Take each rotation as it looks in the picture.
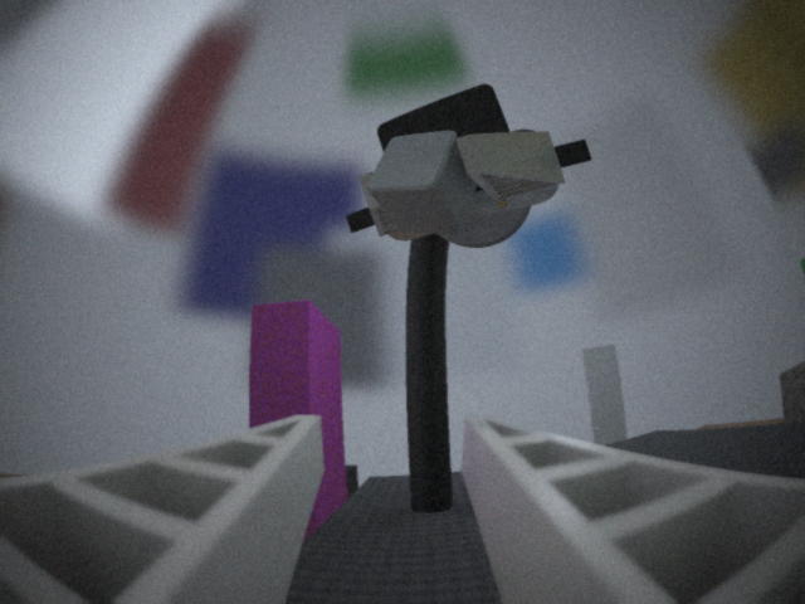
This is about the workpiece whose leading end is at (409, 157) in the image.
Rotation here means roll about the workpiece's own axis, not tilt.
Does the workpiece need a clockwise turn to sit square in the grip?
No
